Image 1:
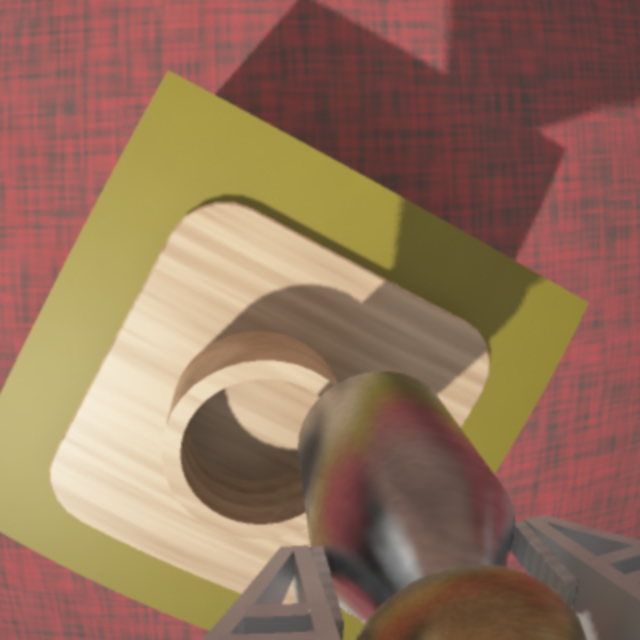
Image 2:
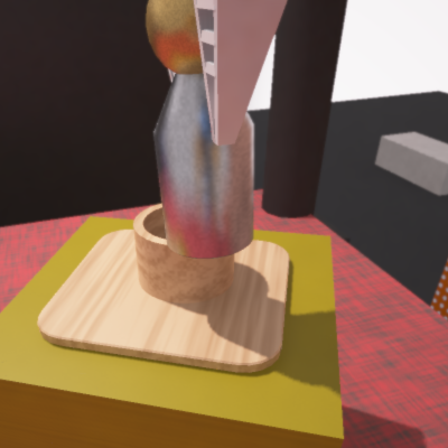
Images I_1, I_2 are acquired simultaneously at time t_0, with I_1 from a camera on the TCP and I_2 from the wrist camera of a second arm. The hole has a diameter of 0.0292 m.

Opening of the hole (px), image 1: (263, 455)
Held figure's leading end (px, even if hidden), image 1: (374, 441)
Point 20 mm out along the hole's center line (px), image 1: (270, 508)
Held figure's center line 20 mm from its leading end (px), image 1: (397, 498)
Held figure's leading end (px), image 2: (209, 238)
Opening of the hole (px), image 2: (184, 221)
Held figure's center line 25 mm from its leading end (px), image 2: (204, 157)
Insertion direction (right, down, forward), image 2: [0.03, 0.81, 0.58]
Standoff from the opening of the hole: 2 mm
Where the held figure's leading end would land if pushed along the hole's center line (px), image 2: (209, 245)
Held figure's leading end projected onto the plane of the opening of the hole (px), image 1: (371, 436)

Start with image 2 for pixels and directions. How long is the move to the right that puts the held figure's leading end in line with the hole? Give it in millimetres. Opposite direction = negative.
-8

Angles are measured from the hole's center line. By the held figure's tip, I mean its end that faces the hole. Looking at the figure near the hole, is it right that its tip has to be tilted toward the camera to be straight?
No

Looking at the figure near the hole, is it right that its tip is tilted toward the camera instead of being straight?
Yes

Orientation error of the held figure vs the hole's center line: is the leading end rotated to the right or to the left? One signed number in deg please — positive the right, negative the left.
4

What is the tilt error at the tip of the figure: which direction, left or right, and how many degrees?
Right, 4°

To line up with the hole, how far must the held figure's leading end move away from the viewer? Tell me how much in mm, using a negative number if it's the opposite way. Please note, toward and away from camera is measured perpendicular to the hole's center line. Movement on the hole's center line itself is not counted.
18

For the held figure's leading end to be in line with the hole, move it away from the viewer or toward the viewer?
Away
